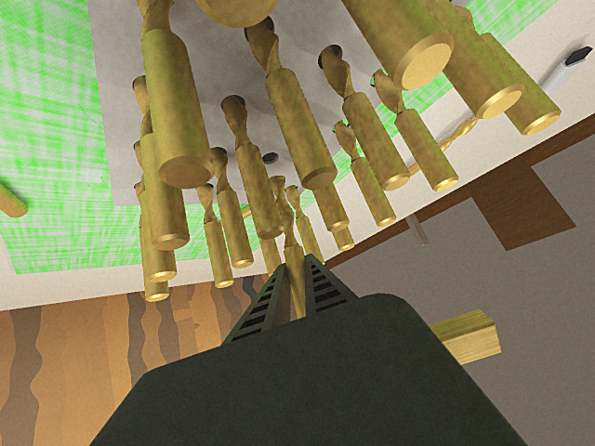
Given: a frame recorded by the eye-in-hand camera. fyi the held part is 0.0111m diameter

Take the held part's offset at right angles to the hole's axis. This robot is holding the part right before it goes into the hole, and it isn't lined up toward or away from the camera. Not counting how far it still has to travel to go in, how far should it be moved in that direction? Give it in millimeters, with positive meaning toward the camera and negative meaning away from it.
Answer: +3.1 mm

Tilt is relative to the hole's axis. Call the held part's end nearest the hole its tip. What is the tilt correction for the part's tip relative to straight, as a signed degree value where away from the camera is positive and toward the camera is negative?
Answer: -7°

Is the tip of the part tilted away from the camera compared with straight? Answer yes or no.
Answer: yes

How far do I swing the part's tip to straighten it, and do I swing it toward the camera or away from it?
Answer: 7°, toward the camera

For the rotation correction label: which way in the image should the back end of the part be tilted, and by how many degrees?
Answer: Right, 4°

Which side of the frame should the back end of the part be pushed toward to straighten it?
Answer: Right
